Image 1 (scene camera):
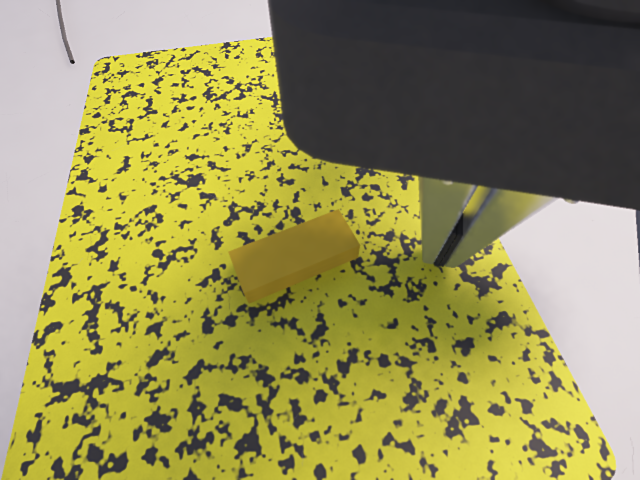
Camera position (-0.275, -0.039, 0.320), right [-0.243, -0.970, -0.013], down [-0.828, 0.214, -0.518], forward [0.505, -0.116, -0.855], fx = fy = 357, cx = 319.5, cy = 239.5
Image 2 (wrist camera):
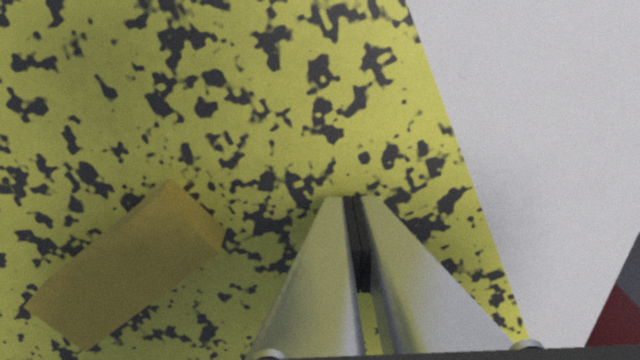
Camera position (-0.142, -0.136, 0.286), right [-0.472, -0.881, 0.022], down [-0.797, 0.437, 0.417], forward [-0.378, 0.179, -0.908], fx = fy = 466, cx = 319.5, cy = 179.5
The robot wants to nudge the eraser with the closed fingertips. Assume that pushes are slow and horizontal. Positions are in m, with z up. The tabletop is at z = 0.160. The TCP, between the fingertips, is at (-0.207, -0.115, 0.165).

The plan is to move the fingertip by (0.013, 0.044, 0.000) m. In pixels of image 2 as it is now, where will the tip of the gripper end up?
(200, 242)

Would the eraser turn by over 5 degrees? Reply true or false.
false
